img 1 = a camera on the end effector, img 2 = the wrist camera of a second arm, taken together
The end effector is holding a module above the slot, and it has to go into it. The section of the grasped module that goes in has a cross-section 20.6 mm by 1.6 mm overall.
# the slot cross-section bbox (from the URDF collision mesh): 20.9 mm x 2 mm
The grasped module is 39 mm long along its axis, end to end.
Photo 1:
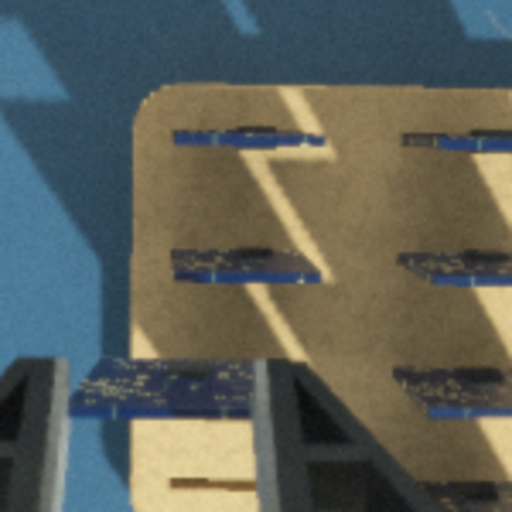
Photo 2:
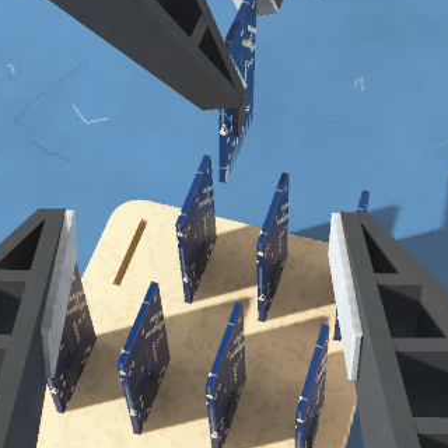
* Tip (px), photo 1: [176, 364]
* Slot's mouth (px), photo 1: [232, 484]
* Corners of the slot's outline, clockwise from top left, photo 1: [168, 478], [296, 479], [296, 491], [168, 490]
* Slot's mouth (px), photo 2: [130, 251]
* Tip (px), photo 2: [236, 150]
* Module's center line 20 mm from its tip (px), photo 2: [237, 85]
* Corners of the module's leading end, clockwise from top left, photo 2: [245, 118], [252, 119], [225, 183], [218, 182]
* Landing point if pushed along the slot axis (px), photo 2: [240, 244]
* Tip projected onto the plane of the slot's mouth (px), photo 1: [174, 326]
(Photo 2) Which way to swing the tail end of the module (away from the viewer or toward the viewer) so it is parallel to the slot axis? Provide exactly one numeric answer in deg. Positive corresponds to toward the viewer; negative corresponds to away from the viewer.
3
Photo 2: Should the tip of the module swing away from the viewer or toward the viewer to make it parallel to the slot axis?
Away
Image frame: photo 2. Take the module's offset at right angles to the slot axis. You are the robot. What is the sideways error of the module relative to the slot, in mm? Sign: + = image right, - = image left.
+28 mm
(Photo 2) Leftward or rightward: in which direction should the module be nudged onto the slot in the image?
Leftward
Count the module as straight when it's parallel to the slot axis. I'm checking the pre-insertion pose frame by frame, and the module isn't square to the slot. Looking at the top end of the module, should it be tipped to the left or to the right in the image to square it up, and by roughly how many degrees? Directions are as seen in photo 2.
To the left, about 3°
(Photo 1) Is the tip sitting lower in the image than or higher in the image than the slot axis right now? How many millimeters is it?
26 mm higher
